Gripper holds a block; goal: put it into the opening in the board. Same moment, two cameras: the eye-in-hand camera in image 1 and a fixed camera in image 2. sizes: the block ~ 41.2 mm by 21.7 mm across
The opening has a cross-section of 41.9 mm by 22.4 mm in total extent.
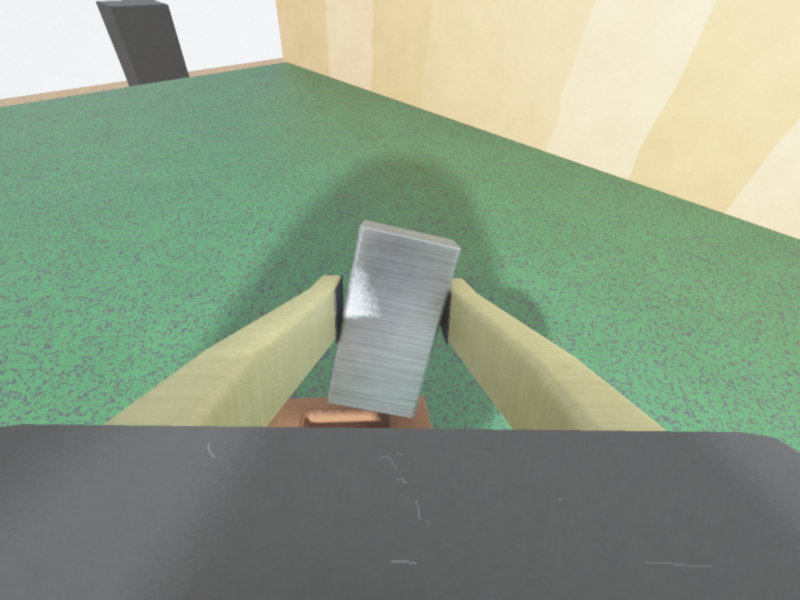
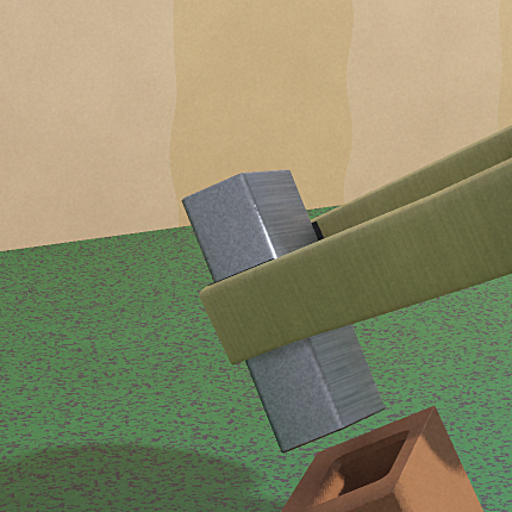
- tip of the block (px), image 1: (371, 397)
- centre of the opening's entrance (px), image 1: (347, 424)
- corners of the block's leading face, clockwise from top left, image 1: (333, 378), (411, 393), (413, 418), (326, 402)
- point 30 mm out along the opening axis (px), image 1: (346, 368)
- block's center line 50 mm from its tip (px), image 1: (394, 301)
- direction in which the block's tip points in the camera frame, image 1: [-0.23, 0.93, 0.30]
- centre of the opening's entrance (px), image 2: (359, 467)
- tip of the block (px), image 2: (335, 430)
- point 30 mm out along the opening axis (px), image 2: (317, 377)
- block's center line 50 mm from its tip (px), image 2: (274, 277)
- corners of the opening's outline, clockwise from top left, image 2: (339, 457), (404, 431), (382, 477), (311, 505)
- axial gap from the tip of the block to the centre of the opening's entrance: 0.0105 m
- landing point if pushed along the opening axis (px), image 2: (349, 461)
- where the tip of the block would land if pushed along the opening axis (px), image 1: (371, 416)
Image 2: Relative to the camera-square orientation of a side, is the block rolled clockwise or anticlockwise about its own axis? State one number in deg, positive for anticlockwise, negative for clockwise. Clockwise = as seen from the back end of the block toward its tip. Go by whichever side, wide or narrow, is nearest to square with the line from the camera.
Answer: -21
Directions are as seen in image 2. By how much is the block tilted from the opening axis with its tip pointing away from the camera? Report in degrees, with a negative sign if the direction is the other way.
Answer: -11
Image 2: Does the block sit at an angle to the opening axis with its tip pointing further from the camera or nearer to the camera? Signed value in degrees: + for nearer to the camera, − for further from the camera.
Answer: 11
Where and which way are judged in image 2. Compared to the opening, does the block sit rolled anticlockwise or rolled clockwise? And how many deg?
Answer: clockwise, 4°
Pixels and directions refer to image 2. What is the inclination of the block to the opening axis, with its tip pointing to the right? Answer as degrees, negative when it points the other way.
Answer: -3
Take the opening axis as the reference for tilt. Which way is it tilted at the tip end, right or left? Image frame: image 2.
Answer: left
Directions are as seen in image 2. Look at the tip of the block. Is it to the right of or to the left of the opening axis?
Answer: left
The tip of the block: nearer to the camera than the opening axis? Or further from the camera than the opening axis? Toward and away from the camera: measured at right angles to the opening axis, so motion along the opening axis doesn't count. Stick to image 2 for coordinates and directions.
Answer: further
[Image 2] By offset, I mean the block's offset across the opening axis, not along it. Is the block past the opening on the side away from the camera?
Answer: Yes
